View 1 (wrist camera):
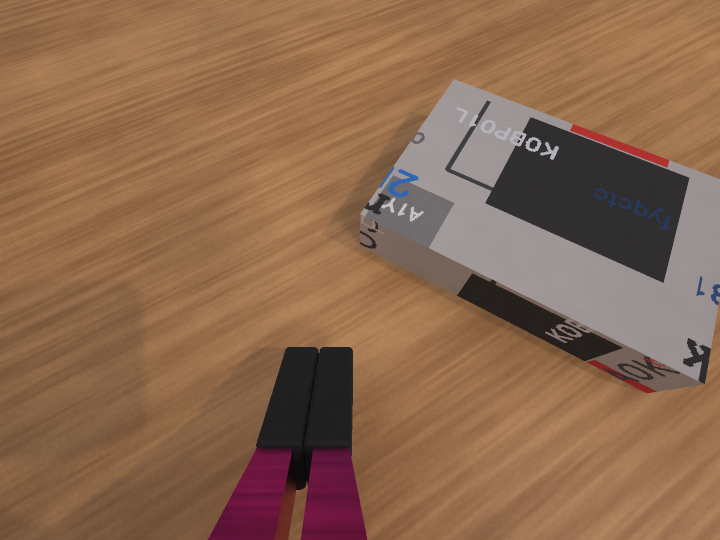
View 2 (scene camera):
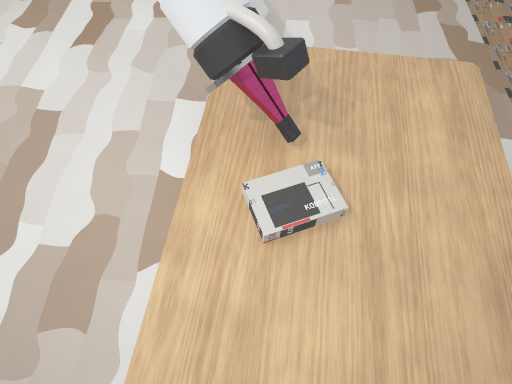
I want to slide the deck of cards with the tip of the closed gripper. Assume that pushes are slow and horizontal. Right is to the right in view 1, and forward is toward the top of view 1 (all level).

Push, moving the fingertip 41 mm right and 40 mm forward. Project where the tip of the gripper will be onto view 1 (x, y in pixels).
[471, 223]

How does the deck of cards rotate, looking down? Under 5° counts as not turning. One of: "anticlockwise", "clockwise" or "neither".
clockwise
